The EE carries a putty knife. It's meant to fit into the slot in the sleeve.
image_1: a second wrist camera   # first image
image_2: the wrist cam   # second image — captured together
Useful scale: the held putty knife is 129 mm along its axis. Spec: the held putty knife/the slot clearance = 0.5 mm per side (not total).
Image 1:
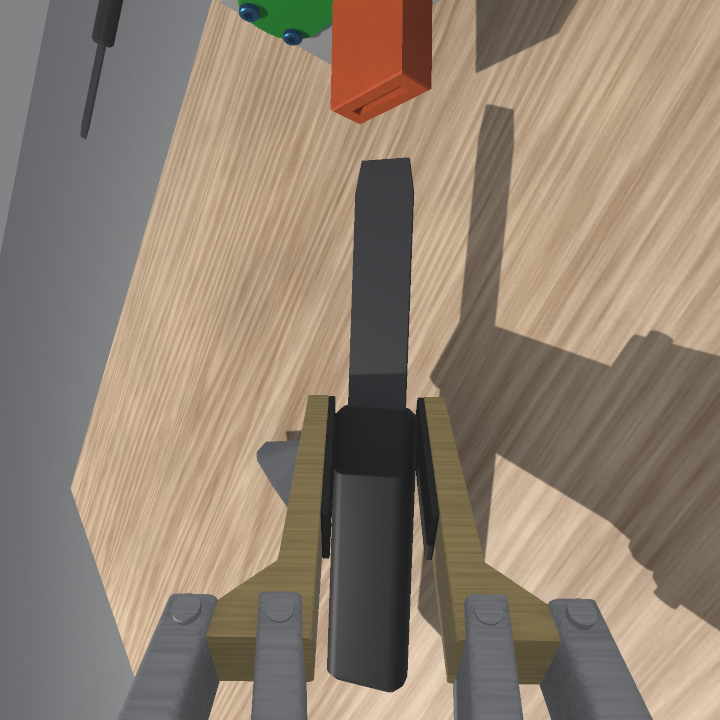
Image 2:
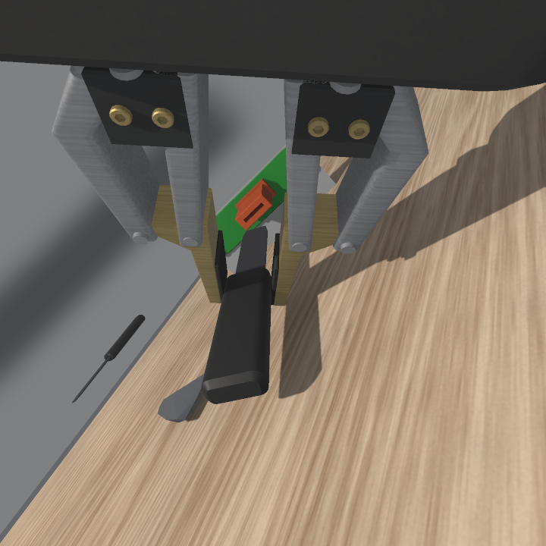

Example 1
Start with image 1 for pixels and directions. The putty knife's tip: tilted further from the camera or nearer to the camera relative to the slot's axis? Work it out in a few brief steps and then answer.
If it were straight, the putty knife would be seen about 66° from end-on
It's seen about 73° from end-on
Its rear end leans 73 - 66 = 7° further from the camera, so its tip points nearer to the camera
Final answer: nearer
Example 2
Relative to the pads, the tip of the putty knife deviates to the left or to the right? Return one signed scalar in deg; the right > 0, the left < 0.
1
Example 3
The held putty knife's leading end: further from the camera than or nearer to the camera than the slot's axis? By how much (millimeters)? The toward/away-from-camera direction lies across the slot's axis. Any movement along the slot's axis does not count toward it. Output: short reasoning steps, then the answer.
Image 1: tip at (385, 159), slot at (379, 101)
Image 2: tip at (256, 228), slot at (253, 212)
Let g be the gap along the axis, d the offset away from image 1's camera, and s the offset to the right in image 1
s ≈ 1.7 mm
In image 1 it looks 12.8 mm out along the axis: 0.88 g + 0.48 d = 12.8
In image 2 it looks 9.0 mm out along the axis: 0.23 g + 0.96 d - 0.15 s = 9.0
Solving: g = 10.7 mm, d = 7.1 mm
Final answer: further, 7.1 mm
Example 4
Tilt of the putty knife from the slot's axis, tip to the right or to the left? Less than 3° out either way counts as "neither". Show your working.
Tip at (385, 159)
50 mm back along its center line: (378, 365)
If it were straight, that would be at (382, 366)
The difference has a component of 4.6 px to the left
At about 4.16 px/mm, that's 4.6 / 4.16 = 1.1 mm
Its rear end leans asin(1.1 / 50) = 1° that way, so its tip points to the right
Final answer: neither
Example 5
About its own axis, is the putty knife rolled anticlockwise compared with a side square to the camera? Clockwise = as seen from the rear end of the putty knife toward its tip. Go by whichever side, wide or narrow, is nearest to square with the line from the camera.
yes
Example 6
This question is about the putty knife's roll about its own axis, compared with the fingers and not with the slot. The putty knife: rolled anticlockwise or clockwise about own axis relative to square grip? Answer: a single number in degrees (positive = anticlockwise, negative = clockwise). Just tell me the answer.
19
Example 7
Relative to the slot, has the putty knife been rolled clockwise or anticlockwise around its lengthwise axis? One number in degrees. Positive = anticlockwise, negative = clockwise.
-27
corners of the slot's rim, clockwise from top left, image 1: (352, 111), (400, 85), (408, 90), (359, 115)
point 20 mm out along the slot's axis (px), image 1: (377, 185)
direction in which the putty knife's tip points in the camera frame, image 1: [0.03, -1.00, -0.04]
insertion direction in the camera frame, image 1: [0.02, -1.00, 0.07]
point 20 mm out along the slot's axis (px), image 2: (252, 221)
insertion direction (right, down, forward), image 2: [-0.01, -0.38, 0.93]
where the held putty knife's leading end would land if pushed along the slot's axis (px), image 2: (256, 224)
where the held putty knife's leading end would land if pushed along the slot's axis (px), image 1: (386, 116)
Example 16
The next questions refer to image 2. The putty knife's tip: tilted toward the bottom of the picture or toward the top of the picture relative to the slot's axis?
up
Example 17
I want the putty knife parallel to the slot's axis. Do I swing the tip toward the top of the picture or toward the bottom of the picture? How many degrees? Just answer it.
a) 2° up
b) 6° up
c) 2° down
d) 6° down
d
